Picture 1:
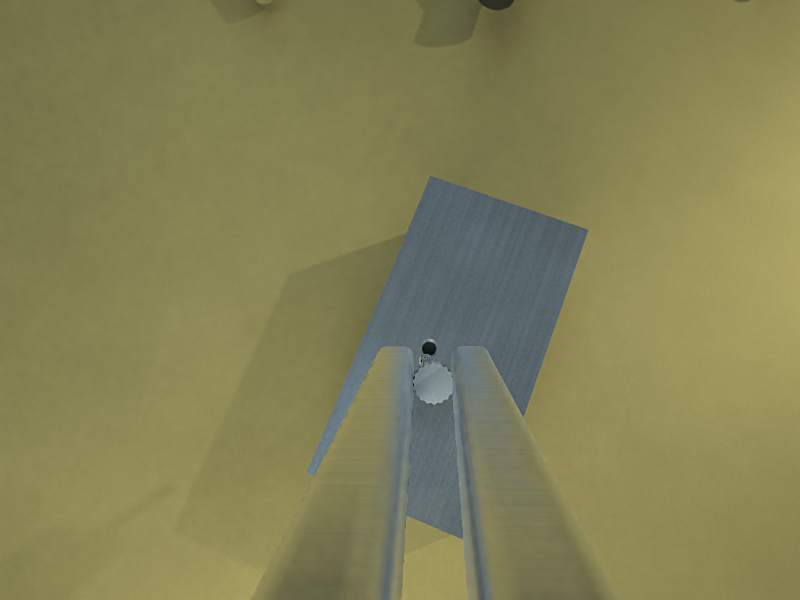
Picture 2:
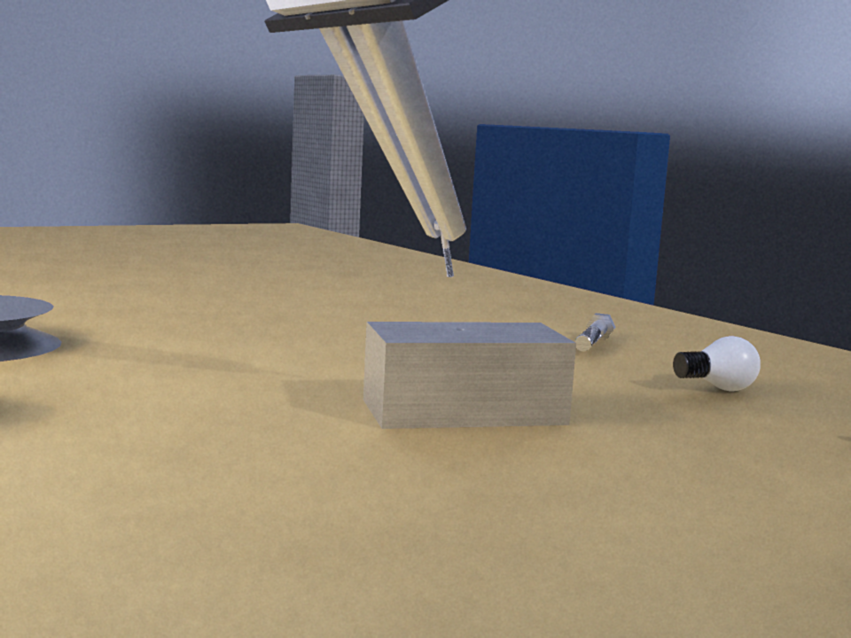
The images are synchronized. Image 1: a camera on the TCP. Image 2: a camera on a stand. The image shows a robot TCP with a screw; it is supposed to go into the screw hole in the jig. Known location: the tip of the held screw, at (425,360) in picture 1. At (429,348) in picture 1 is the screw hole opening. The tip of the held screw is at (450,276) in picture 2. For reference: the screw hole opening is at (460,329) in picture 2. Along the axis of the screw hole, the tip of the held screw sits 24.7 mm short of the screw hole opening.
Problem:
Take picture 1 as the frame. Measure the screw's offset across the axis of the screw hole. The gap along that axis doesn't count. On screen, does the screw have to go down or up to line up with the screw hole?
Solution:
Up

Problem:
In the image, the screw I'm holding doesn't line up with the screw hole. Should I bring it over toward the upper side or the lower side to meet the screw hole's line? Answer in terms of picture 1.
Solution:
upper

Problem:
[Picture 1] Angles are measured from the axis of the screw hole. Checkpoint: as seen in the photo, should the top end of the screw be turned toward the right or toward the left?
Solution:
left

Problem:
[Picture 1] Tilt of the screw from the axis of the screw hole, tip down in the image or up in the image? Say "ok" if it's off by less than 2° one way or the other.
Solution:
Up

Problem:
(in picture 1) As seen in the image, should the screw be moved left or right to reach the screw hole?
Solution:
Right

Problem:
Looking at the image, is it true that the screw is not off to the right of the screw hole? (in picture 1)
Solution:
Yes
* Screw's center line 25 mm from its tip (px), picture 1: (433,382)
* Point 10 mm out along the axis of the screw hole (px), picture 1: (428,341)
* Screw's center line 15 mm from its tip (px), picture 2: (445,244)
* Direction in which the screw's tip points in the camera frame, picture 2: [0.16, 0.90, 0.40]
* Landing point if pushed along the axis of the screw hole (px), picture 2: (447,330)
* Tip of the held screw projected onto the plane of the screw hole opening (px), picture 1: (426,374)
